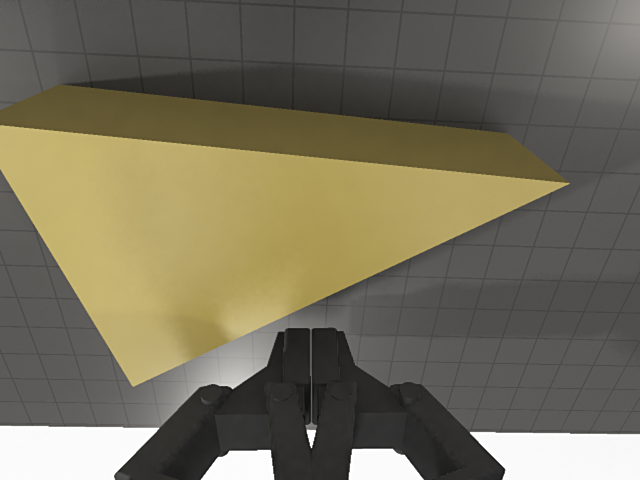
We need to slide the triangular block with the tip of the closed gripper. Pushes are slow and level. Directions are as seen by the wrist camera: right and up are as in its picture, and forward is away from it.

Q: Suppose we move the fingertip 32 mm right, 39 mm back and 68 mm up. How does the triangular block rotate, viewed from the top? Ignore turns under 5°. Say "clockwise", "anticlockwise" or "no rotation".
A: anticlockwise

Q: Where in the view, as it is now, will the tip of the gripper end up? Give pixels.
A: [481, 28]

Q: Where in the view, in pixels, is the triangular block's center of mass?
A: [234, 213]

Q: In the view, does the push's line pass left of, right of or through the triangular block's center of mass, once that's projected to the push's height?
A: Right of it
